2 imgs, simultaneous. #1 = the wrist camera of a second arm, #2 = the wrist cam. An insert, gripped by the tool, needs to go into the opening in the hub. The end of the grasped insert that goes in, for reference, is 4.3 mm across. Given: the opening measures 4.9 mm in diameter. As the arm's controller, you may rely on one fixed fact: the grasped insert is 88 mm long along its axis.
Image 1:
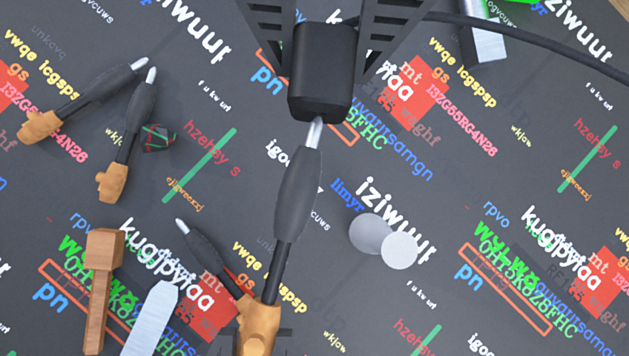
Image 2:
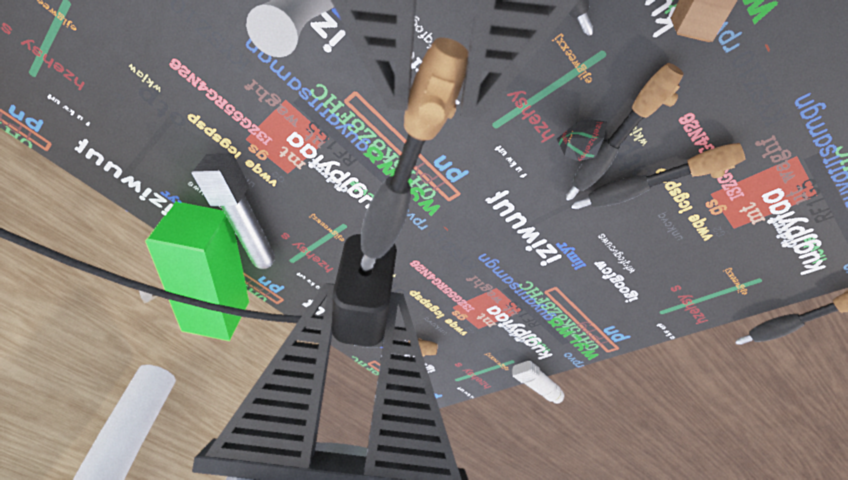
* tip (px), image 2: (365, 268)
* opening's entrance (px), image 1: (319, 113)
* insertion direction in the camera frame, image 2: [-0.15, 0.67, 0.73]
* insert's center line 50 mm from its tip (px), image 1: (278, 261)
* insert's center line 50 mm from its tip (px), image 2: (405, 166)
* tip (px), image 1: (319, 116)
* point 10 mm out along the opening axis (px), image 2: (367, 252)
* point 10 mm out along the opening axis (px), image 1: (316, 143)

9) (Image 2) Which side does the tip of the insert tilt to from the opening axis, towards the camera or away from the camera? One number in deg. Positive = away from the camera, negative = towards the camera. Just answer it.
1
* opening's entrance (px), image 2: (365, 270)
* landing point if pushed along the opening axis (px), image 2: (365, 270)
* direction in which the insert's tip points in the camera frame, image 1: [0.27, -0.96, 0.04]
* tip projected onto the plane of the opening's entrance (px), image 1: (319, 113)

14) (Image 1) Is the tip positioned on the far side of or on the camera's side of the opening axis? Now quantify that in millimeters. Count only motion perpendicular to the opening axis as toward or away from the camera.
far side, 0.2 mm

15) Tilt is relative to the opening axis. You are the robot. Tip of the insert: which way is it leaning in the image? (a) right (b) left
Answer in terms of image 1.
a
